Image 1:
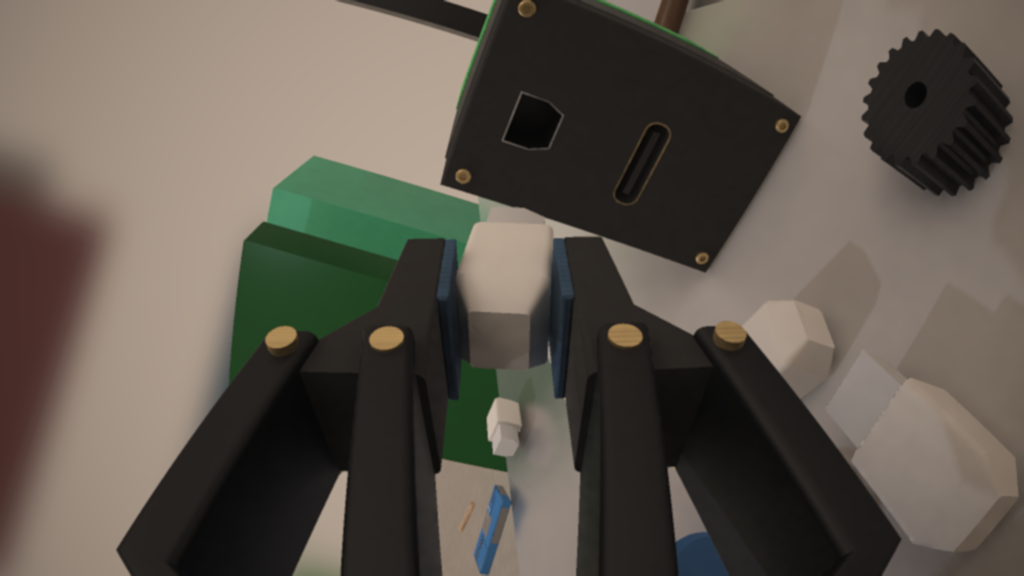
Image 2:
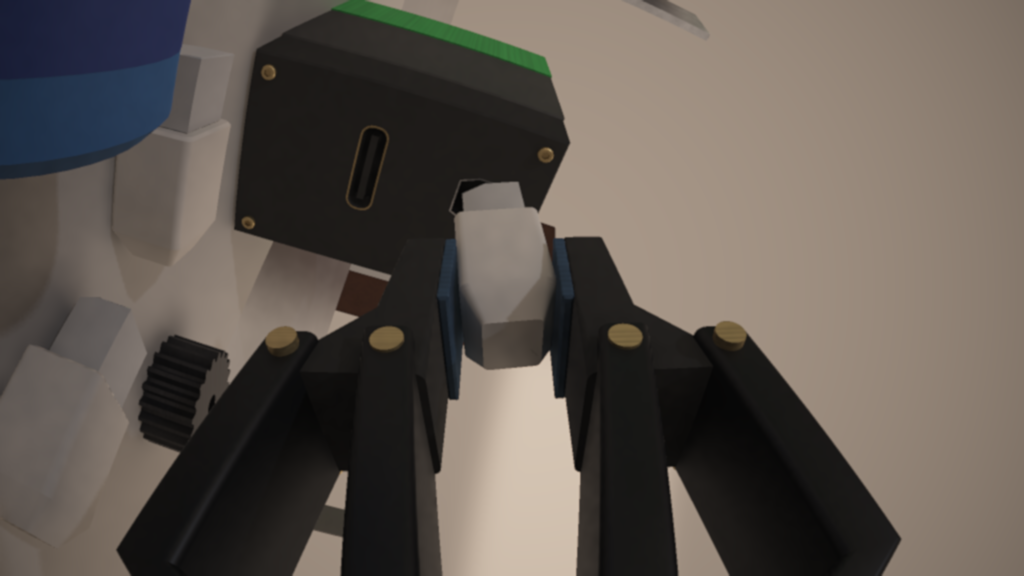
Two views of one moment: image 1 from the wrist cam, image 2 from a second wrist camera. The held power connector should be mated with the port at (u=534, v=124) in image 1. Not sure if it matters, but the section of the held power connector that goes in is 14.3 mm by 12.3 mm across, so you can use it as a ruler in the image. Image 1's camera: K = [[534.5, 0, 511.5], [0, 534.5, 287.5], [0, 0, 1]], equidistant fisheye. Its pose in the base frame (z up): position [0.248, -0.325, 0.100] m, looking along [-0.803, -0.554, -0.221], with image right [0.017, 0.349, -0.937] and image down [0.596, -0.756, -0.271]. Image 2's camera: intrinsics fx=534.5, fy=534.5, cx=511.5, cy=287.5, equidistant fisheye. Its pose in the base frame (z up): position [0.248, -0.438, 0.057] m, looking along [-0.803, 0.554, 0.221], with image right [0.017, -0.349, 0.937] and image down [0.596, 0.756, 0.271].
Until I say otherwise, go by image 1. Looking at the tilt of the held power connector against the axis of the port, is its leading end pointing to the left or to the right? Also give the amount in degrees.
Right, 5 degrees

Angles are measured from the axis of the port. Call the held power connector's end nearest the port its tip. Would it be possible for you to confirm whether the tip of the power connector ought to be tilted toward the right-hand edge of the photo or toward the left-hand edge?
It ought to be tilted toward the left-hand edge.

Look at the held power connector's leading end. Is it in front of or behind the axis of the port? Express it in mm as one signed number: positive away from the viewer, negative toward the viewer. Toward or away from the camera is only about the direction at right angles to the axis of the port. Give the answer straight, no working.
+14.9

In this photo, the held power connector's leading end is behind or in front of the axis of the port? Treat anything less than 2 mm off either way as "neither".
Behind

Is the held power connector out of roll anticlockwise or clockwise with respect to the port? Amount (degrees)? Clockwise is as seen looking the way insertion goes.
Anticlockwise, 21 degrees

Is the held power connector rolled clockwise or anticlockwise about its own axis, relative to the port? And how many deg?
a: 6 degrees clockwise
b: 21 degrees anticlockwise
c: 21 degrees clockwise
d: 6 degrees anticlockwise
b

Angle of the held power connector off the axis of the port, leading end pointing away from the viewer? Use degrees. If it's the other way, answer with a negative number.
+6

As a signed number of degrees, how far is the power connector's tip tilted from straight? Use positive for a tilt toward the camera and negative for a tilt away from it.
-6°
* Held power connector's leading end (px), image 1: (518, 235)
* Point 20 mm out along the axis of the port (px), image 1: (538, 151)
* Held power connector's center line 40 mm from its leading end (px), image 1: (499, 337)
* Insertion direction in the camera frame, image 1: [-0.02, -0.60, 0.80]
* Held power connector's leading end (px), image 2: (490, 209)
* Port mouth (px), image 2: (476, 202)
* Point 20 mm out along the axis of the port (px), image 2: (473, 237)
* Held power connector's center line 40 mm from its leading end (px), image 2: (511, 340)
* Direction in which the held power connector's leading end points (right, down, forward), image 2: [-0.12, -0.67, 0.74]
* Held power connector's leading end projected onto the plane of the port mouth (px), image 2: (492, 153)
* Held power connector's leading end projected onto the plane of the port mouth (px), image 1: (514, 175)
